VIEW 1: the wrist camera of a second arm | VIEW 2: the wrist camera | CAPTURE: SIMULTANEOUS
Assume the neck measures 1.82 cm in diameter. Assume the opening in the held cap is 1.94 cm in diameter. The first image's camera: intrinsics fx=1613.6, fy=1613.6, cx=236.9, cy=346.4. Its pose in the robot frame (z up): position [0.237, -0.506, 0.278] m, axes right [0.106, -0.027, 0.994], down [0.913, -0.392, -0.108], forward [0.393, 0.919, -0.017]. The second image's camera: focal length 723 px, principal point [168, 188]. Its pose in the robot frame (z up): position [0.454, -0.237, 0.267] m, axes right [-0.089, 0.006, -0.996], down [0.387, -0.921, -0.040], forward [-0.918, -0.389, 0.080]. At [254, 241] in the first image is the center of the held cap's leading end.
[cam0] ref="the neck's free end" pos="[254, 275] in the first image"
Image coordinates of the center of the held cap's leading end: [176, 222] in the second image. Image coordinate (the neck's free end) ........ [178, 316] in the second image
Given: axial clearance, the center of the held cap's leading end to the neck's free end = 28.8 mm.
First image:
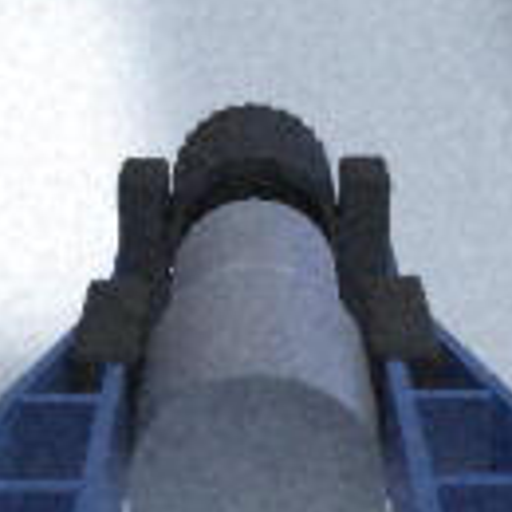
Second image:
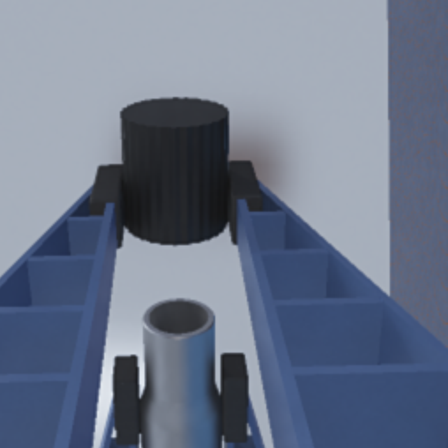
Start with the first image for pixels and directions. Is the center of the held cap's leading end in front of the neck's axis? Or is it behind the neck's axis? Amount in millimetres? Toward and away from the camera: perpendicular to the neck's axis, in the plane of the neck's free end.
behind, 6.3 mm
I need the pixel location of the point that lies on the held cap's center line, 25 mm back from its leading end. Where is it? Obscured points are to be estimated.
[251, 182]
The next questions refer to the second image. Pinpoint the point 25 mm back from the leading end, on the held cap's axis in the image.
[174, 115]
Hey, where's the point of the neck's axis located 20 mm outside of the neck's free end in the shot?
[176, 244]
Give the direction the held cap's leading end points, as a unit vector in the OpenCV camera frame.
[0.01, 0.93, 0.38]
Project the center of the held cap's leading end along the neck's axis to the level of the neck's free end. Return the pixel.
[178, 331]
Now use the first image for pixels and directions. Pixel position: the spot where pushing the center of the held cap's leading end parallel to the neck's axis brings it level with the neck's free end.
[255, 326]
